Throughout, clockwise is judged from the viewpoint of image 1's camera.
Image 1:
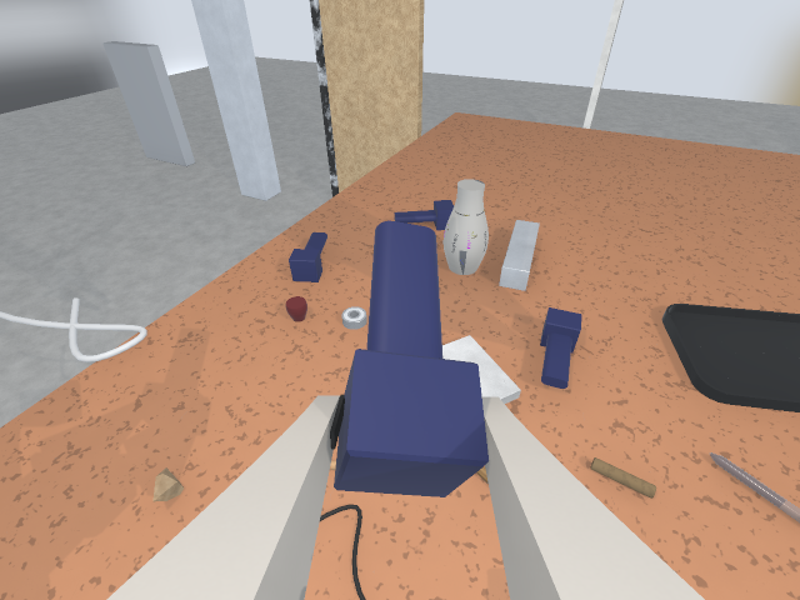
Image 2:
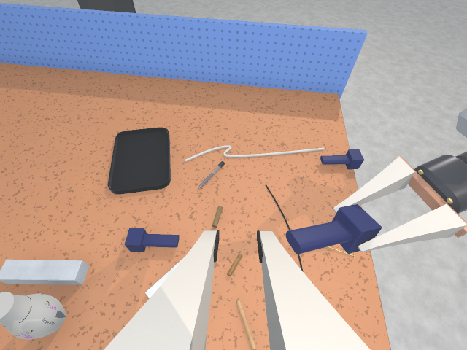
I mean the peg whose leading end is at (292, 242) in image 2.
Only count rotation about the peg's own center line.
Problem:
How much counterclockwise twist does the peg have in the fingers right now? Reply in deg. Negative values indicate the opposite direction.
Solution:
-13
